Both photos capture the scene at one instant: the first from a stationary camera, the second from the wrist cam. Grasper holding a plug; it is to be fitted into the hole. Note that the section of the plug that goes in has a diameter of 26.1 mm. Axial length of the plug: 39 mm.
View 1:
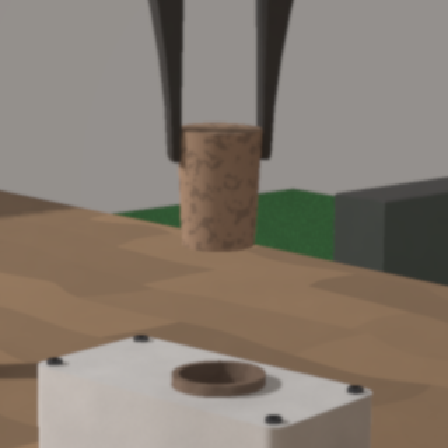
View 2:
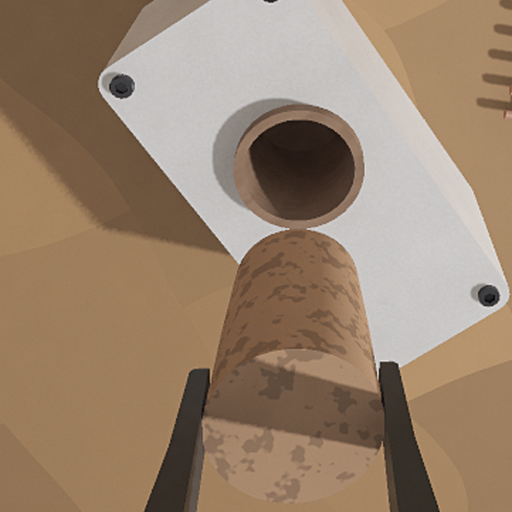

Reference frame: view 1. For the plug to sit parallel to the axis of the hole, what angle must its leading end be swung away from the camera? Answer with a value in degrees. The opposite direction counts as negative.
-1
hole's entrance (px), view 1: [218, 372]
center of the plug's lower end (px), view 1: [218, 244]
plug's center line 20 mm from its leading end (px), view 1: [219, 184]
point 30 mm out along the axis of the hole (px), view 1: [219, 285]
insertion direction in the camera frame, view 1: [-0.02, 0.99, 0.15]
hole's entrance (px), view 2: [299, 171]
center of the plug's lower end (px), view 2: [297, 284]
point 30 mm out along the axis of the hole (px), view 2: [297, 237]
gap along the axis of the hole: 43.5 mm
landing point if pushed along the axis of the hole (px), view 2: [299, 178]
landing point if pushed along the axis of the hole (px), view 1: [217, 371]
